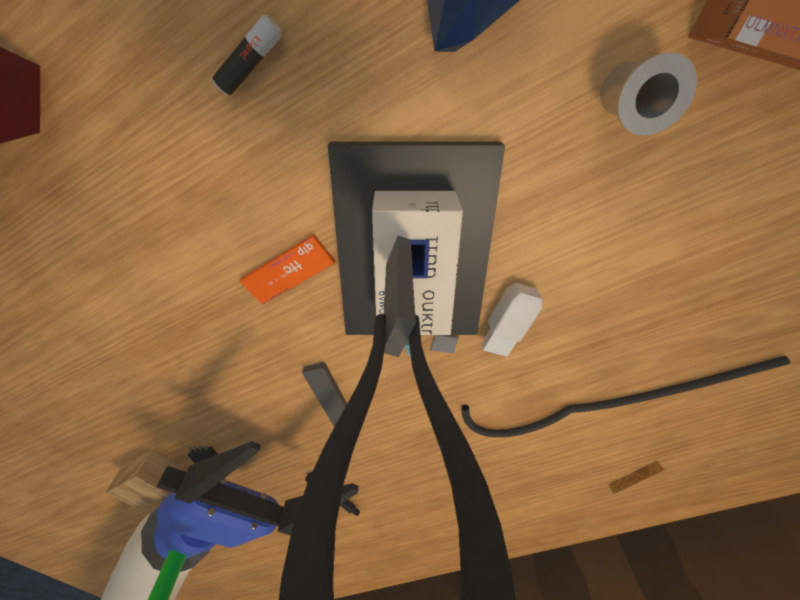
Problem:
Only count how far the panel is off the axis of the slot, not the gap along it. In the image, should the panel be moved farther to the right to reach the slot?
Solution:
Yes
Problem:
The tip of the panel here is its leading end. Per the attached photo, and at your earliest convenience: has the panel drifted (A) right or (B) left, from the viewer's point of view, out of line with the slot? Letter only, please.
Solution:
B
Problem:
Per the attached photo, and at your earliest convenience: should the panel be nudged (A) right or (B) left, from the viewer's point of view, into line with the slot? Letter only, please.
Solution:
A
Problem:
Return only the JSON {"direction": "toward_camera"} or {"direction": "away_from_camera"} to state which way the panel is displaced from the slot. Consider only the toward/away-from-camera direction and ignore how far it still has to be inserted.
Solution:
{"direction": "toward_camera"}
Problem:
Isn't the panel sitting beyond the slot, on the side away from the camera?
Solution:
No
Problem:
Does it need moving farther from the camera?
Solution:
Yes.
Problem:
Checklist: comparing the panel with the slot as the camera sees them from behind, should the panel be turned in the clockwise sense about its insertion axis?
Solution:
No
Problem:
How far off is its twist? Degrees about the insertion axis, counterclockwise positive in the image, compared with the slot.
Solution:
-20
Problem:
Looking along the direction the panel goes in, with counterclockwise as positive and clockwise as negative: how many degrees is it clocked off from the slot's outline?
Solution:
-20°
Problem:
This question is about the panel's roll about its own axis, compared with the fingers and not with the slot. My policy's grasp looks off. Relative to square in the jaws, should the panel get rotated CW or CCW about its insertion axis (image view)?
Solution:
CCW
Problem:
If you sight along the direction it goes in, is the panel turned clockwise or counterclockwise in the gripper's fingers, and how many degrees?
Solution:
Clockwise, 20 degrees
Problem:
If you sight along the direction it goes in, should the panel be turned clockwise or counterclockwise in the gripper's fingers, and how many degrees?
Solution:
Counterclockwise, 20 degrees
